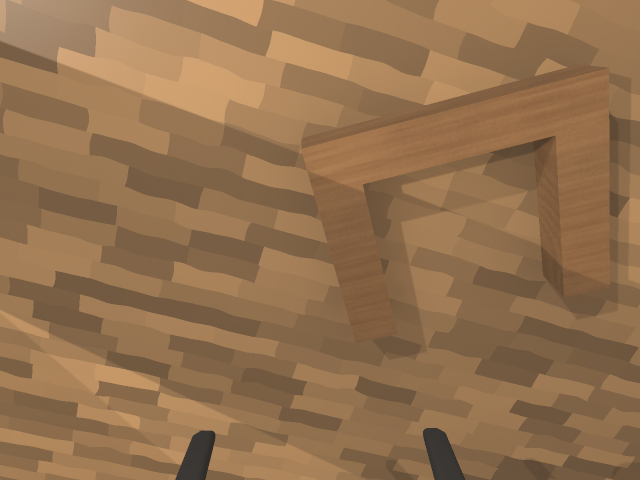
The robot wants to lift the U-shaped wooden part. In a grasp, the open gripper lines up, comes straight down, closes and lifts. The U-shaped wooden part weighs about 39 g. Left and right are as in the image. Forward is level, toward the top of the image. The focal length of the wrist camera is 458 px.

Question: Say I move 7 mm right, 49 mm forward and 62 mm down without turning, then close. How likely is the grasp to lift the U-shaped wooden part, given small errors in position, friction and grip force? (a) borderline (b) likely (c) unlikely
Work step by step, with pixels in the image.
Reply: Open fingertips: (255, 198) and (417, 197)
Their height above the table: 7 mm
Way in: clear.
The fingers overlap it by 10 mm from their tips.
Width at the pads: 17 mm
Once gripped, the pads press on it about 15° from head-on.
Weight: about 39 g
Center of mass: (455, 191), 41 mm horizontally from the middle of where it's gripped
The pads can hold that.
Answer: b

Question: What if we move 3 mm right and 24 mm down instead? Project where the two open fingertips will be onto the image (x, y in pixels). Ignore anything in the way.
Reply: (238, 378) and (416, 376)
